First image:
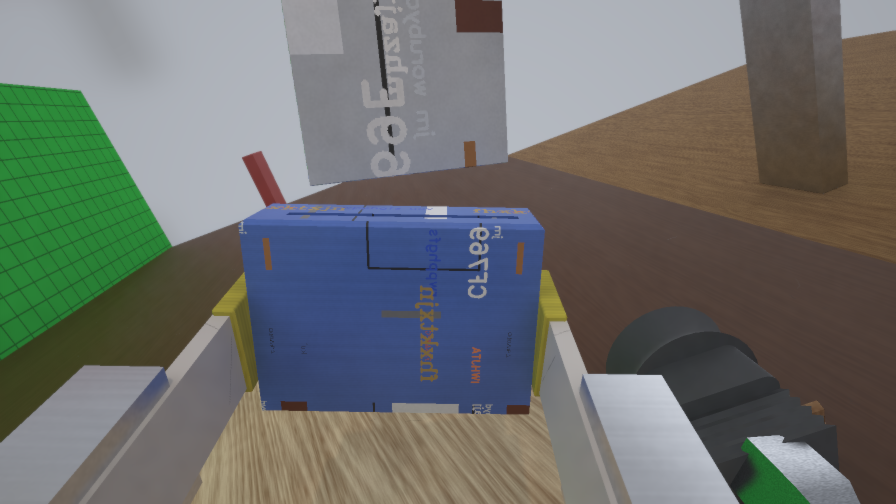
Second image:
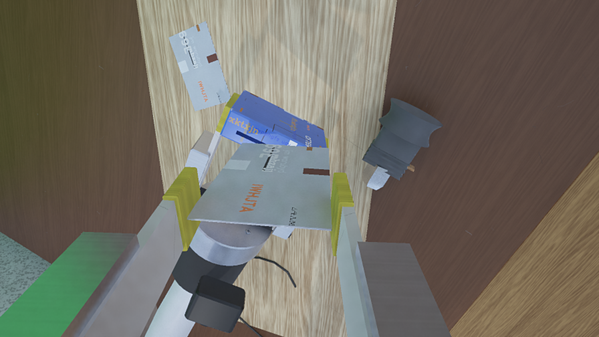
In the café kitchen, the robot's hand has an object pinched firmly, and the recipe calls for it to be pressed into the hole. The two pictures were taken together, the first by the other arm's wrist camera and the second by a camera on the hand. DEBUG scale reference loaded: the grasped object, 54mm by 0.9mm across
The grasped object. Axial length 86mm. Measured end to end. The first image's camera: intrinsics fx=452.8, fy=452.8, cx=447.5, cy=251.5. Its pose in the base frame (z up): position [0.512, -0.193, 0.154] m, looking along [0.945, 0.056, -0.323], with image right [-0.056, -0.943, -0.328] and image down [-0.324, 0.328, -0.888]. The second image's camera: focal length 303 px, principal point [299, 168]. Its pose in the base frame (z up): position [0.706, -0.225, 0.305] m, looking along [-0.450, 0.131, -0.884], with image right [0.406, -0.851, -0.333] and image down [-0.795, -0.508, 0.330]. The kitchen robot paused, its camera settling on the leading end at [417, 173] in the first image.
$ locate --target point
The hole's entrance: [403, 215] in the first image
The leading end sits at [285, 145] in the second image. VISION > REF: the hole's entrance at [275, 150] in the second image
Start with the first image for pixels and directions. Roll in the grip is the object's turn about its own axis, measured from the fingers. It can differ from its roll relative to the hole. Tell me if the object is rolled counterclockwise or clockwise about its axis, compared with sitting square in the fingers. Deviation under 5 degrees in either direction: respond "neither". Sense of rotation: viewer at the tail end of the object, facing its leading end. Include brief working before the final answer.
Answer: Across its leading end, its midline runs from [316, 185] to [503, 163]
Square in the fingers, that would run from [316, 185] to [502, 163]
So it's rolled about 0°
So: neither

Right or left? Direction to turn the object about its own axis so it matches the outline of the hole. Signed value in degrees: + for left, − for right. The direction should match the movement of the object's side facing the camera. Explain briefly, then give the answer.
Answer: Across its leading end, its midline runs from [316, 185] to [503, 163]
Matched to the hole, that would run from [318, 180] to [517, 165]
So it's rolled about 25° right
So: +25

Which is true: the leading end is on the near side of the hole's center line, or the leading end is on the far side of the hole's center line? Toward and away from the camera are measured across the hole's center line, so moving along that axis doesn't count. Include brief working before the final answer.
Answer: The first image: leading end at [417, 173], hole at [403, 215]
The second image: leading end at [285, 145], hole at [275, 150]
Let g be the gap along the axis, d the offset away from the first image's camera, and s the offset to the right in the first image
s ≈ 3.7 mm
In the first image it looks 10.8 mm out along the axis: 0.97 g + 0.23 d = 10.8
In the second image it looks -3.9 mm out along the axis: 0.43 g - 0.89 d + 0.17 s = -3.9
Solving: g = 8.9 mm, d = 9.4 mm
So: Far side

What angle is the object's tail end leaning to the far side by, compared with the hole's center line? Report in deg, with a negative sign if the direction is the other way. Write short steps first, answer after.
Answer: If it were straight, the object would be seen about 82° from end-on
It's seen about 85° from end-on
Its tail end leans 85 - 82 = 3° to the far side, so its leading end points to the near side
So: +3

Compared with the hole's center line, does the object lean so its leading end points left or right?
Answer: Right

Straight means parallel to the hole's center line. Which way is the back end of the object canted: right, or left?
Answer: It's canted left.
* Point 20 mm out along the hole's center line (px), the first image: [402, 130]
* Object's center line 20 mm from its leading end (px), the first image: [410, 91]
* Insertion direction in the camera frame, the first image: [-0.02, 0.95, 0.31]
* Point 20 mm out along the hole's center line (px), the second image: [273, 164]
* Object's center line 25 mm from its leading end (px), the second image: [279, 161]
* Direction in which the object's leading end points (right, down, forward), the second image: [0.07, -0.40, 0.91]
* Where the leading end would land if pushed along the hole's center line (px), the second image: [286, 140]
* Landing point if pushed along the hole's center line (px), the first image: [417, 207]

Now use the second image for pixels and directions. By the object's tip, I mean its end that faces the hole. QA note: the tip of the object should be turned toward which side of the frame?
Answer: Left

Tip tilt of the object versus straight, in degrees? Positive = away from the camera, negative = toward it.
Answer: +4°

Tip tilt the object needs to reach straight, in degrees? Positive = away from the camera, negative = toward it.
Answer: -4°
